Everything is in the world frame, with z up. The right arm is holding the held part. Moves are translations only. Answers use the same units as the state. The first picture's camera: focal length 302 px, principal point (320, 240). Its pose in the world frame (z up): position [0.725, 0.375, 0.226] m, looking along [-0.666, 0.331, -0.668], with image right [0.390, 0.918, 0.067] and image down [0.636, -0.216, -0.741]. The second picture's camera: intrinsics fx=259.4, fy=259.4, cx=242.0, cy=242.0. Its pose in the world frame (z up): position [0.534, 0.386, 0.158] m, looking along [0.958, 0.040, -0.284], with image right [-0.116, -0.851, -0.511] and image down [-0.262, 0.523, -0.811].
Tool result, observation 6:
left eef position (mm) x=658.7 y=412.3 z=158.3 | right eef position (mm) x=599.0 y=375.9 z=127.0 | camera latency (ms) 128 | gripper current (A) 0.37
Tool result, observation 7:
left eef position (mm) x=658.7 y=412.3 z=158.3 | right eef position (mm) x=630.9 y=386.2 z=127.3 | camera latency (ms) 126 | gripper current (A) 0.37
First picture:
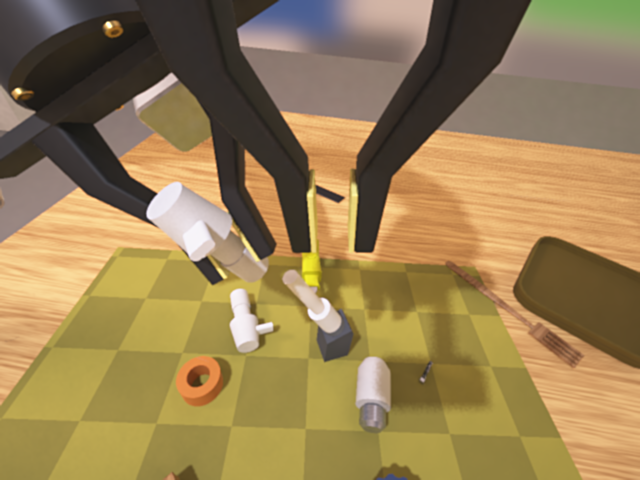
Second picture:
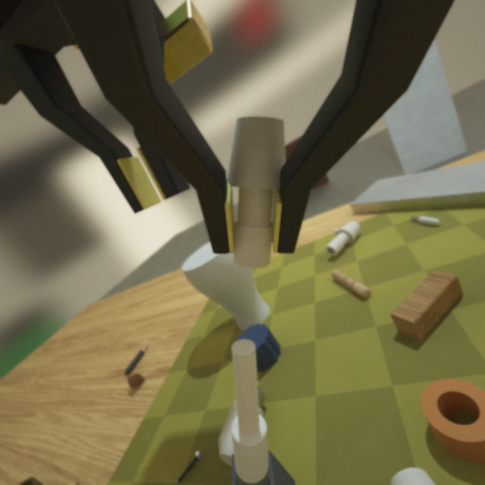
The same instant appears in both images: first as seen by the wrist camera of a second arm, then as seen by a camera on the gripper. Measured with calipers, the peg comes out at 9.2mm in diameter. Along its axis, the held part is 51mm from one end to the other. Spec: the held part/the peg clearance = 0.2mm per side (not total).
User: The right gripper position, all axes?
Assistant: x=630.9 y=386.2 z=127.3

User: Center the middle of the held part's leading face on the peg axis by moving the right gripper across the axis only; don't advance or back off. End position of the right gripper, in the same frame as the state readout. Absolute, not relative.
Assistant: x=619.7 y=392.0 z=129.9
